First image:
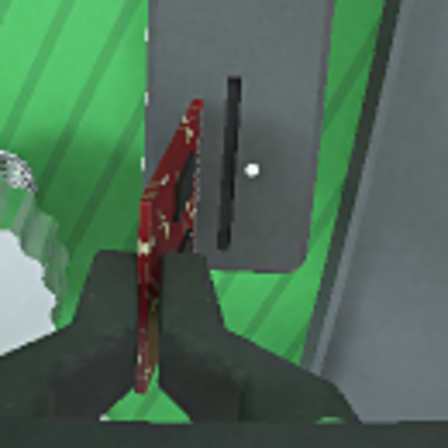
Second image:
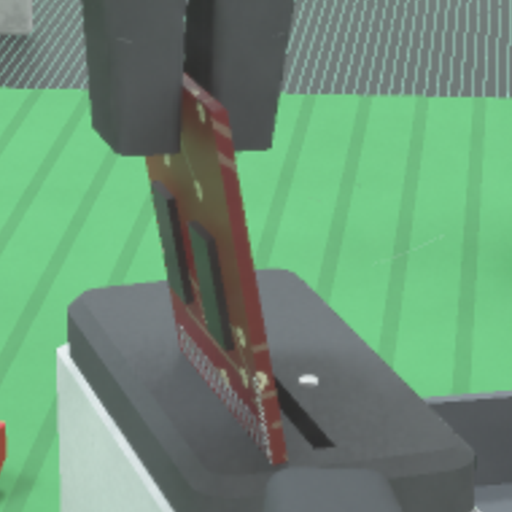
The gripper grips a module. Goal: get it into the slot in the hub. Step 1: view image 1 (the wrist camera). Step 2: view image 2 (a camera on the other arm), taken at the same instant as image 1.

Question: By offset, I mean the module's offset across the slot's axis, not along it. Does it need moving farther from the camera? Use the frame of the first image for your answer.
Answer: No.

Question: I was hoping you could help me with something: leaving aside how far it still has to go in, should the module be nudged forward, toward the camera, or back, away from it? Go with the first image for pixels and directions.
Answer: forward

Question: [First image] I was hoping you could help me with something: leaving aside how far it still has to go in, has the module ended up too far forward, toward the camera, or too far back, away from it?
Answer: back

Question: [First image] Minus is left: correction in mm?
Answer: 5.9 mm

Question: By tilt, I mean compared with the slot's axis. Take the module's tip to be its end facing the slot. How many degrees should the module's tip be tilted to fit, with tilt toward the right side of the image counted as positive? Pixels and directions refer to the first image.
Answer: -9°
